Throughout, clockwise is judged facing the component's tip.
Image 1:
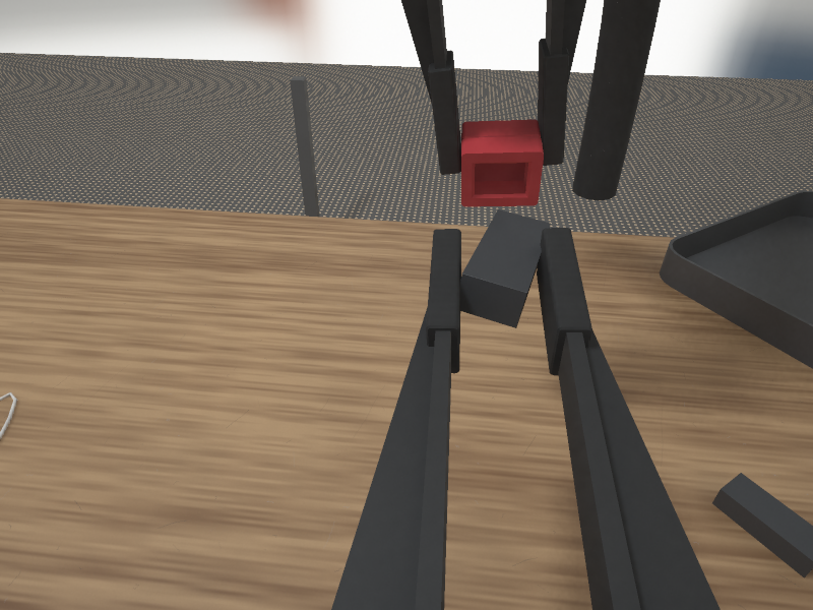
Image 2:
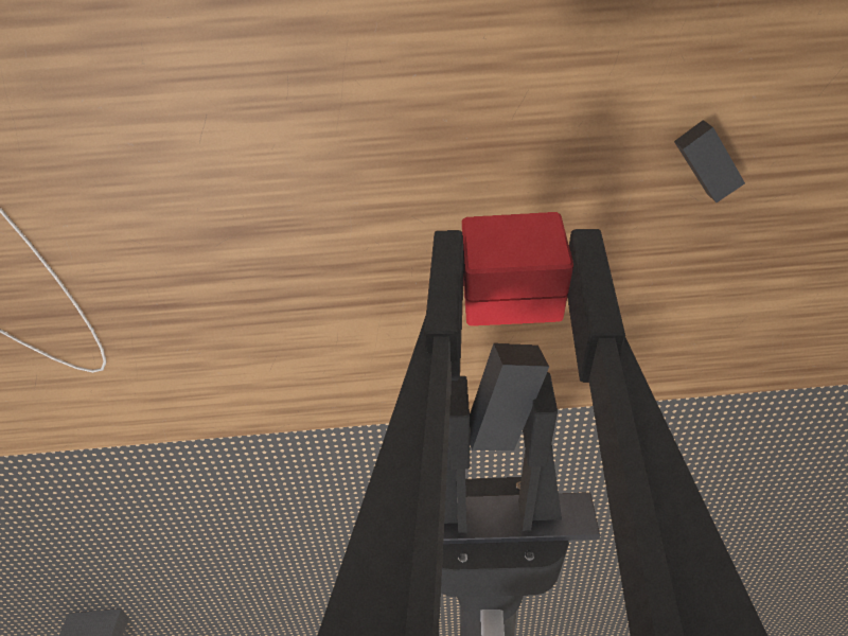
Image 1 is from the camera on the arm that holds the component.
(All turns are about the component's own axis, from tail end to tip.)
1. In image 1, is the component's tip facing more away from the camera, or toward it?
Away
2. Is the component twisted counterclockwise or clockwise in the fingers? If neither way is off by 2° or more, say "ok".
Counterclockwise
